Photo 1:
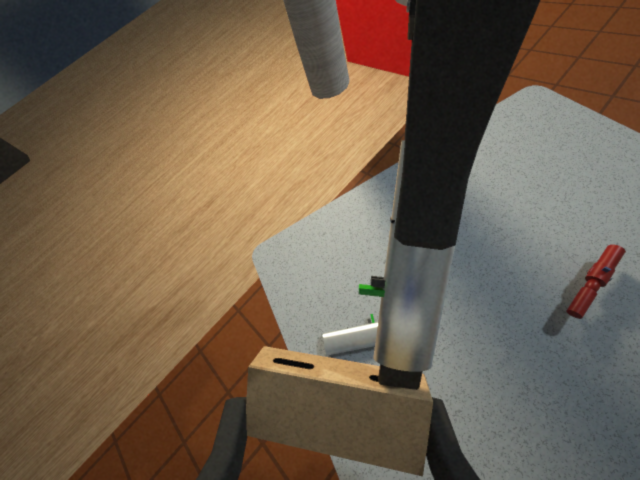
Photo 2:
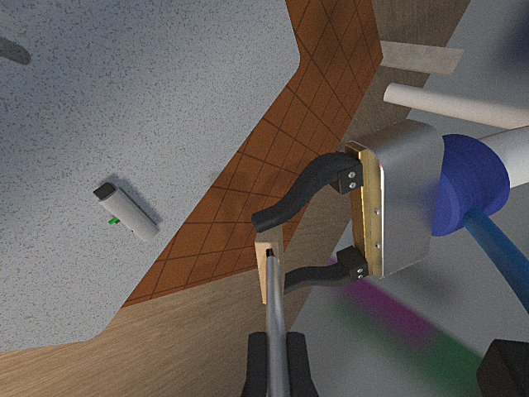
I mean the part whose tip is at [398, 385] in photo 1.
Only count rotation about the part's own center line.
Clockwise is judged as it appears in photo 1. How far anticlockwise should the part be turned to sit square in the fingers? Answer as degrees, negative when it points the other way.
-9
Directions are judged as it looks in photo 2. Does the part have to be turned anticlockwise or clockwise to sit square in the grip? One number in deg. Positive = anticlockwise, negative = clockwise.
-9
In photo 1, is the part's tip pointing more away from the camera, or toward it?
Away
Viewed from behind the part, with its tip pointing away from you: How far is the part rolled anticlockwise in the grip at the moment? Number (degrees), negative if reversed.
9
